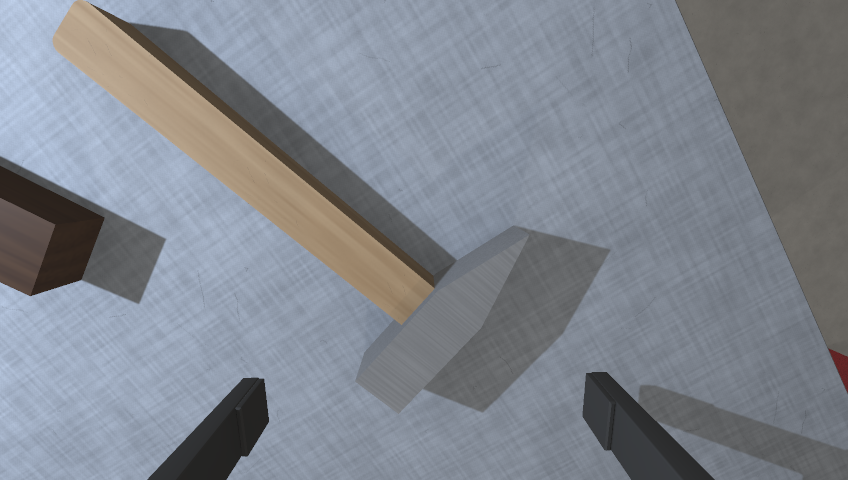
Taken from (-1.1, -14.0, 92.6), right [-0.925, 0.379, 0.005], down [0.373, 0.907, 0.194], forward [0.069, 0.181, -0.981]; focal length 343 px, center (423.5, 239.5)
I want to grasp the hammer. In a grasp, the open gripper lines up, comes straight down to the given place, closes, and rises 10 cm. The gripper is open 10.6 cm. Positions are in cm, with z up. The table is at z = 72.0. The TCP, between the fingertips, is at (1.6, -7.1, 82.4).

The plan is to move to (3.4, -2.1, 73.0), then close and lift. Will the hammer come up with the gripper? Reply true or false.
false

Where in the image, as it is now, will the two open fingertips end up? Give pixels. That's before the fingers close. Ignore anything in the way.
(343, 377) and (510, 375)

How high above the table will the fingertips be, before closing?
1.0 cm
